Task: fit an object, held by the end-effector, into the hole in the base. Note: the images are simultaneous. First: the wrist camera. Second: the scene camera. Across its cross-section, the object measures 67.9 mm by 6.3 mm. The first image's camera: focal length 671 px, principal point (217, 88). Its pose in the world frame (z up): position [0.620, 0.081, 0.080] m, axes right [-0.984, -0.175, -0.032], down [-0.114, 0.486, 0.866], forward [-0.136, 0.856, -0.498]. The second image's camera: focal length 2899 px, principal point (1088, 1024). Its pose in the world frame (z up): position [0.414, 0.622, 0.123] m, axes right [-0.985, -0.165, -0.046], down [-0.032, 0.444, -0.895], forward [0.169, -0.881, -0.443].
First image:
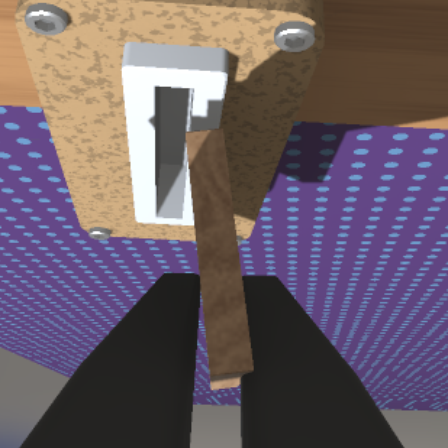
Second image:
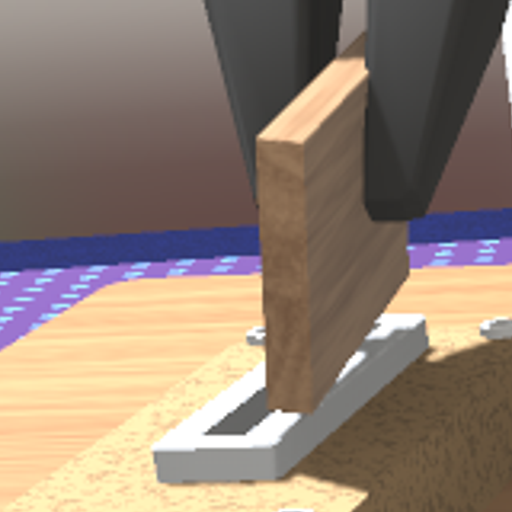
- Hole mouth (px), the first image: (171, 166)
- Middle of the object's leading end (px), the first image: (205, 190)
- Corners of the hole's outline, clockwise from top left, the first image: (154, 85), (194, 88), (182, 218), (155, 217)
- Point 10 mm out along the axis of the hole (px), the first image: (167, 210)
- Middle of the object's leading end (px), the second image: (343, 339)
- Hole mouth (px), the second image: (298, 375)
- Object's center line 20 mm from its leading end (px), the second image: (339, 205)
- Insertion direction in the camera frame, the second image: [0.05, 0.90, 0.44]
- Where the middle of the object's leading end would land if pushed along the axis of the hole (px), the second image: (348, 373)
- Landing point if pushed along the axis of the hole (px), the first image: (206, 168)
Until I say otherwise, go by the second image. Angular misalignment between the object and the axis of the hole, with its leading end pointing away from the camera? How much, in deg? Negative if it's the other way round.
6
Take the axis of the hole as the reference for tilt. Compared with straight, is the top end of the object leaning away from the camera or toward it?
Toward
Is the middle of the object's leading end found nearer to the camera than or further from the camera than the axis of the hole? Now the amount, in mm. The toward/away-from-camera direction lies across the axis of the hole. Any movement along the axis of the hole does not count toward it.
Nearer, 2 mm
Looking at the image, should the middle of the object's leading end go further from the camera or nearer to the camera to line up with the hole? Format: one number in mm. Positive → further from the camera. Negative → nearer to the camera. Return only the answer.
2
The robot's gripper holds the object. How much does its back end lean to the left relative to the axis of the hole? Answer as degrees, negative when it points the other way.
-7
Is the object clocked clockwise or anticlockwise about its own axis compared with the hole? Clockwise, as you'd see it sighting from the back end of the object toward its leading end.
Anticlockwise
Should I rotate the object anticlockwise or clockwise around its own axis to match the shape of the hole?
Clockwise
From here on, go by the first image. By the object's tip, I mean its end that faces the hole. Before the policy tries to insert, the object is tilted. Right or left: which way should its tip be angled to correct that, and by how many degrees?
Right, 9 degrees
